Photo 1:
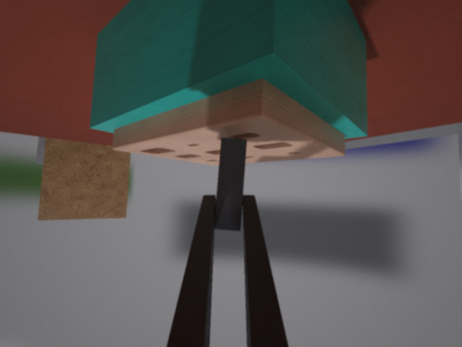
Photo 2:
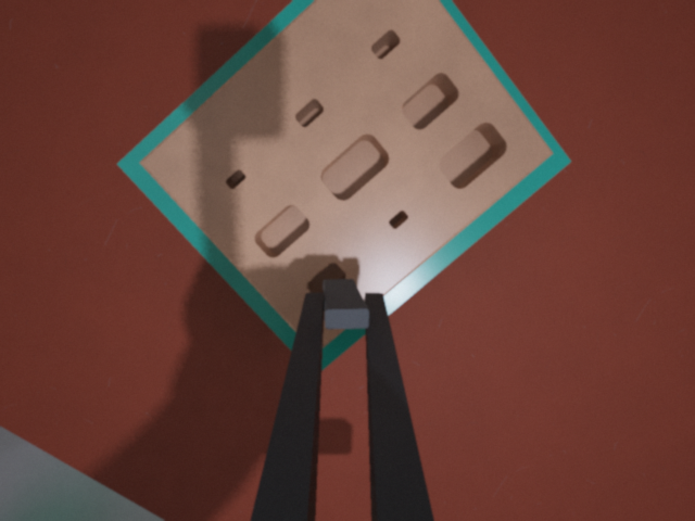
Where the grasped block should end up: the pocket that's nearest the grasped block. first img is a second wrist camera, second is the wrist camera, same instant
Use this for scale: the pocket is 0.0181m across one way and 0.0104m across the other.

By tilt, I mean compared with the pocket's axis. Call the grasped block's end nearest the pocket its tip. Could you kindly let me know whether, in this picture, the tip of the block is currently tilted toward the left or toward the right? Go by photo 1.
The tip is tilted toward the right.

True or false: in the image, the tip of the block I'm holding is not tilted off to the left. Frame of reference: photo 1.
True

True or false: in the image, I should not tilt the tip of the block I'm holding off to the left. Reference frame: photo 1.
False

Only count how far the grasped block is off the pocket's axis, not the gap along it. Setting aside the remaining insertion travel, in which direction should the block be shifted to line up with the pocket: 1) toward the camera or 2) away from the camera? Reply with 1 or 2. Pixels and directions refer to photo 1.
2

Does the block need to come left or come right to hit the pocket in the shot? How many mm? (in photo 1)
Right, 5.6 mm

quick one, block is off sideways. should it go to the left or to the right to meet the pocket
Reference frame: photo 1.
to the right

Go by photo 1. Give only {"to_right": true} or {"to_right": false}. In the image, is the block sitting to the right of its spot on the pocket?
{"to_right": false}
